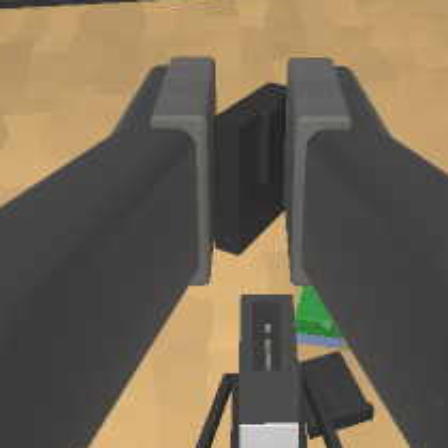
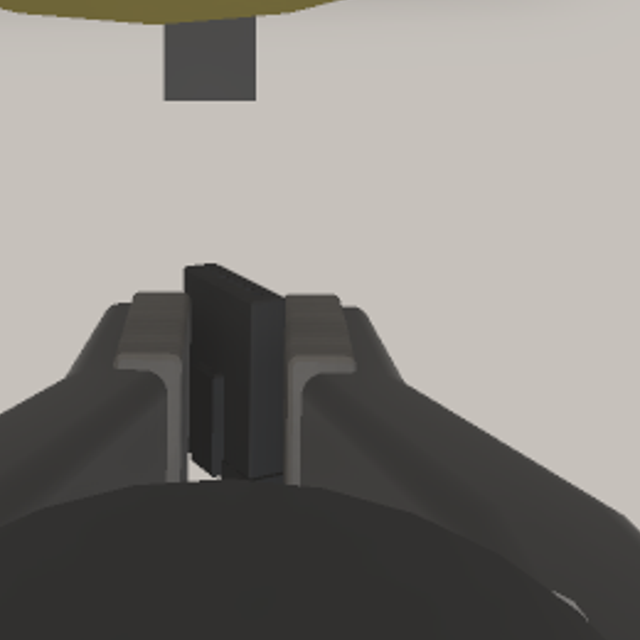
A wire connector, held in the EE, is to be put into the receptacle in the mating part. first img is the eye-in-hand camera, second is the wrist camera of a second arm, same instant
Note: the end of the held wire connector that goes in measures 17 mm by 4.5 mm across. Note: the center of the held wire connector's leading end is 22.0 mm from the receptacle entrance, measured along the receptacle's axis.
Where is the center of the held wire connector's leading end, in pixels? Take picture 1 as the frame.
[253, 227]
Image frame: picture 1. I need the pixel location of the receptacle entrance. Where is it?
[267, 333]
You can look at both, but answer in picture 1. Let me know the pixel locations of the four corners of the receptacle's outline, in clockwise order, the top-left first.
[252, 301], [281, 301], [285, 369], [252, 370]
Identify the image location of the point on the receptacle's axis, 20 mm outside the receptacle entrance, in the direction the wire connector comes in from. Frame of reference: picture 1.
[267, 236]
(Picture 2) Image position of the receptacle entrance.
[212, 88]
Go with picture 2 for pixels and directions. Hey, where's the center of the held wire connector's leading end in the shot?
[232, 280]
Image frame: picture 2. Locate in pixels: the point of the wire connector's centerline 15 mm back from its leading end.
[230, 411]
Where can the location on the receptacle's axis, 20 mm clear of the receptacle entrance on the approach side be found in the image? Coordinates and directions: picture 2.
[212, 262]
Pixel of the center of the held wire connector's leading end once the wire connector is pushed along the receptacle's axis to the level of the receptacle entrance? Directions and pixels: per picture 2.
[232, 88]
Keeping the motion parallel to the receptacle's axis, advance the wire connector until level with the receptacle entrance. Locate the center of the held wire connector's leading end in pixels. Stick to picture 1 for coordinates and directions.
[254, 336]
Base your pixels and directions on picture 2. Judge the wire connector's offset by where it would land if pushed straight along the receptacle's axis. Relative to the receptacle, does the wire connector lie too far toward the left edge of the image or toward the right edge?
It lies too far toward the right edge.
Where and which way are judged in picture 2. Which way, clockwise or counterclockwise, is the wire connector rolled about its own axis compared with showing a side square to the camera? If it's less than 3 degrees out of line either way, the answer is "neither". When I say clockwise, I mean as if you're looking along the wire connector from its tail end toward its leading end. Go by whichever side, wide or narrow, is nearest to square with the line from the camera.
Clockwise
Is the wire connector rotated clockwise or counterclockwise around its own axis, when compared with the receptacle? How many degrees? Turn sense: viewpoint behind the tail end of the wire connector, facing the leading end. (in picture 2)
29 degrees clockwise
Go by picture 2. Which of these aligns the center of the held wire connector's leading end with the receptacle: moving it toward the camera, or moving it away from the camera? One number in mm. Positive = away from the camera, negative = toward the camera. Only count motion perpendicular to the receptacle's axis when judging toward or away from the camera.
1
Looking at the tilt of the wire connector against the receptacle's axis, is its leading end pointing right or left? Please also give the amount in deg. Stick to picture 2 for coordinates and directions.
1 degree right
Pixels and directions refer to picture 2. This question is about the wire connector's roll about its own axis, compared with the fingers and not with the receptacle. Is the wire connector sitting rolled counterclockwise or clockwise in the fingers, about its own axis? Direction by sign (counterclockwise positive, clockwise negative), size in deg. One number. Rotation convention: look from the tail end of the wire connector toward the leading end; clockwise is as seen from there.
-29
